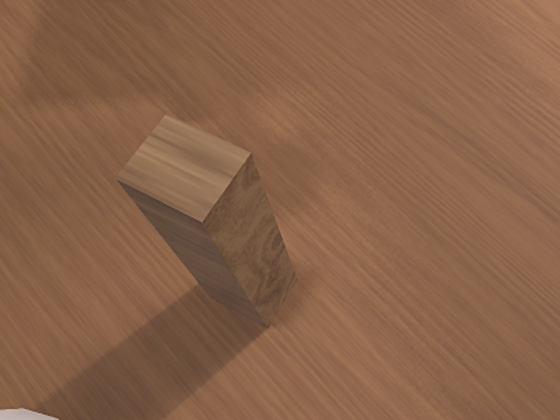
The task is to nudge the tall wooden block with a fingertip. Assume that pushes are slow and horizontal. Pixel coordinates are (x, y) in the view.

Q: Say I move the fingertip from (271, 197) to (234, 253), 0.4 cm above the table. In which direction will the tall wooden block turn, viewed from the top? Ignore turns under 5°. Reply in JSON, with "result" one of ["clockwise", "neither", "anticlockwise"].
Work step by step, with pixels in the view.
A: In the view, it goes mostly down.
The center of mass is at (226, 240). Projected to the push's height, it's at (252, 285).
The push's line passes left of the center of mass.
Pushing down, left of the center of mass, turns it counterclockwise.
Answer: {"result": "anticlockwise"}
